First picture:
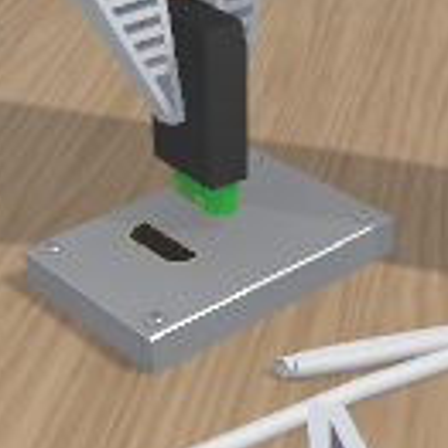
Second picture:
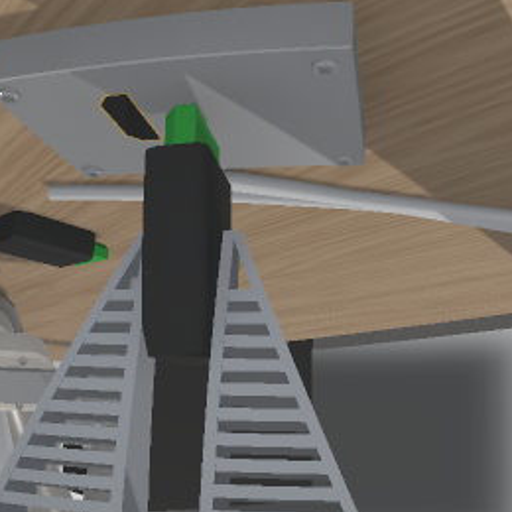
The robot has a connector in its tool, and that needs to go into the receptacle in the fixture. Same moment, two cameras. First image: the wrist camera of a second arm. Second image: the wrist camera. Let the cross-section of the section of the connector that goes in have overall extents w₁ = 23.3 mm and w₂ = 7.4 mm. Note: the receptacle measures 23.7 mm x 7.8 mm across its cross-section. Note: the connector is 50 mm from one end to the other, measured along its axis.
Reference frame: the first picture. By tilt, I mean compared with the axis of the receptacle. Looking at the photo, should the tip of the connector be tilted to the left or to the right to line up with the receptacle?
To the right.
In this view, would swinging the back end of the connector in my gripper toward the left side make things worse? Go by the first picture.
No
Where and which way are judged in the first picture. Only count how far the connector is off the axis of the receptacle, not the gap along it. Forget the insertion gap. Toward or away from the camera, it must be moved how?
Toward the camera
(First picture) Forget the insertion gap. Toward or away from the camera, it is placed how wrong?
Too far away from the camera
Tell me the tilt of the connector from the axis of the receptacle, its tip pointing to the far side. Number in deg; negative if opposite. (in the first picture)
-1.0
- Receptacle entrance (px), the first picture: (160, 243)
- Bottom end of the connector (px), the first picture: (201, 198)
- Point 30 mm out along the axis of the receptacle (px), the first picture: (146, 138)
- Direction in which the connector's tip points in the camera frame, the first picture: [-0.01, 0.75, 0.66]
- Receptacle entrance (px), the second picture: (129, 119)
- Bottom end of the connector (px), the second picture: (192, 128)
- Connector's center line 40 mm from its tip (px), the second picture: (191, 311)
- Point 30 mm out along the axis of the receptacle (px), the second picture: (114, 244)
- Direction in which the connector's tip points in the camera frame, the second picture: [-0.06, -0.98, 0.20]
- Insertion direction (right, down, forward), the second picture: [0.00, -0.98, 0.22]
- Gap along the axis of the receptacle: 5.3 mm
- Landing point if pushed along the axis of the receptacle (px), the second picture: (194, 106)
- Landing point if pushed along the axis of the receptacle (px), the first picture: (202, 215)
